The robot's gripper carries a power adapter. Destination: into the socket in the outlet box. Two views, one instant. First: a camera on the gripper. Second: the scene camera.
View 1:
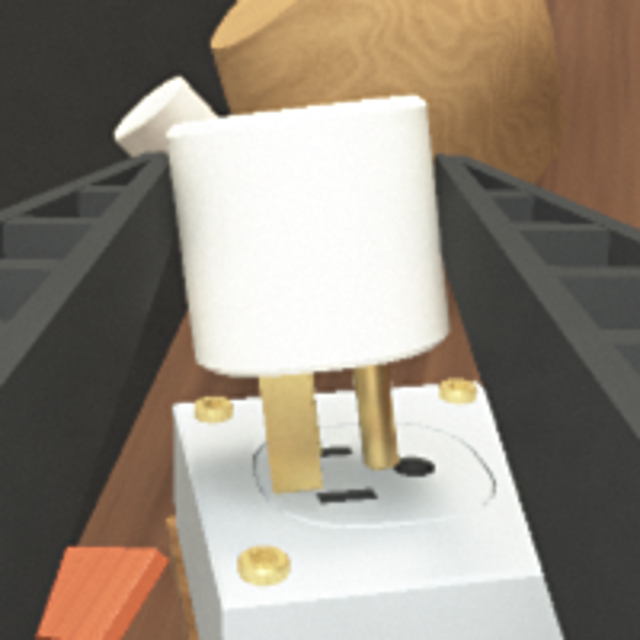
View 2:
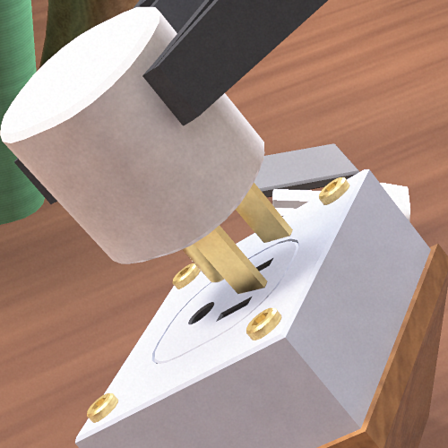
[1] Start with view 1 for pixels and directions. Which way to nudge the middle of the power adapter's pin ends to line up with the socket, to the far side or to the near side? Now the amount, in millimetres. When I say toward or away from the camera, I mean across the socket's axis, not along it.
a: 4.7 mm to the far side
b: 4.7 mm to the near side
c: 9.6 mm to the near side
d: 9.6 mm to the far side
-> a
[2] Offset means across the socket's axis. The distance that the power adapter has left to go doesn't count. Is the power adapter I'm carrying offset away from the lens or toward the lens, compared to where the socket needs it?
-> It's offset toward the lens.
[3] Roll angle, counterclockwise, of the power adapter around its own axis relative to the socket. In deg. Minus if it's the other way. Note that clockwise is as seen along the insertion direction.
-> -12
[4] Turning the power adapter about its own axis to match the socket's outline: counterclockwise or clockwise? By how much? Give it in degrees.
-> counterclockwise, 12 degrees
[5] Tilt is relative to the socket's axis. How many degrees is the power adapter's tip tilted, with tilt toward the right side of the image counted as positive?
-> 8°
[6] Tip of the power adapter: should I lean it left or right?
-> Left.
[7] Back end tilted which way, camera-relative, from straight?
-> Away from the camera.
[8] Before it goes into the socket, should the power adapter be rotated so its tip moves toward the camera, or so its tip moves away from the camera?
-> It should be rotated so its tip moves away from the camera.
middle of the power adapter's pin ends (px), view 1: (337,470)
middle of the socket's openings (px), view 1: (371,470)
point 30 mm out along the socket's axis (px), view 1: (378,259)
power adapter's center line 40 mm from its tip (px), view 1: (301,169)
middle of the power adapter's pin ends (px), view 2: (245,268)
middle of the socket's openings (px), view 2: (224,300)
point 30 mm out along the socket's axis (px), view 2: (117,172)
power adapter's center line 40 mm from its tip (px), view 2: (103,104)
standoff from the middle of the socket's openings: 2.2 mm
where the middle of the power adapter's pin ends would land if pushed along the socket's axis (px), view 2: (253,277)
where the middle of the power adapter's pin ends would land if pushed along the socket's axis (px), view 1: (337,485)
